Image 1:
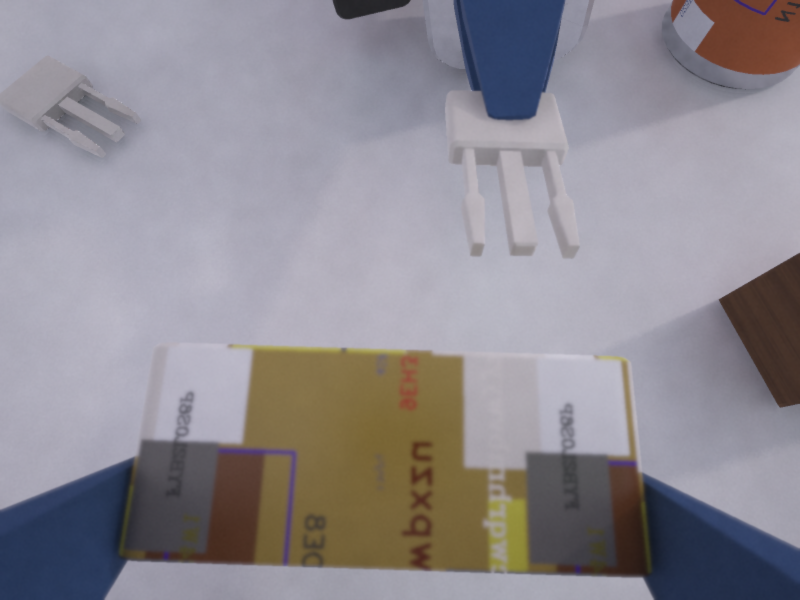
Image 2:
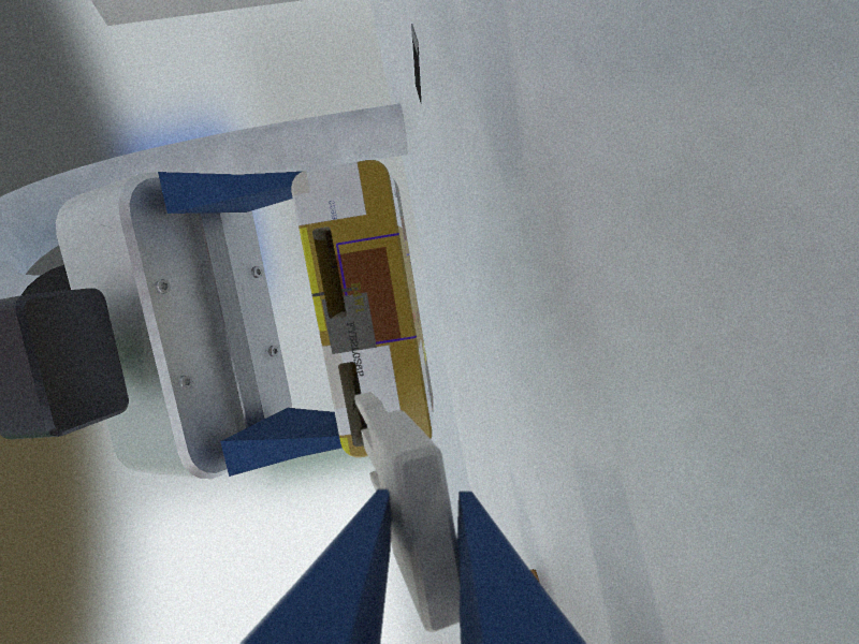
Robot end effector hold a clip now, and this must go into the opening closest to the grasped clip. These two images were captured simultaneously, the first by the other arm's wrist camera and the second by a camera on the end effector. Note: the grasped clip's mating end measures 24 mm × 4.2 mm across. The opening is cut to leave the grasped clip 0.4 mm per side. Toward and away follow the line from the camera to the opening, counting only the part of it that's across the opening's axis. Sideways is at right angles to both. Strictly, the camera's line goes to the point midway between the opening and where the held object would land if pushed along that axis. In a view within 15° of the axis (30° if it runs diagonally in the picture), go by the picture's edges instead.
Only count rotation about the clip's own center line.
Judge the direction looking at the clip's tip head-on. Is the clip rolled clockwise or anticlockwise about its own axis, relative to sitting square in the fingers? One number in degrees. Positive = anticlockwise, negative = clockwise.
-11
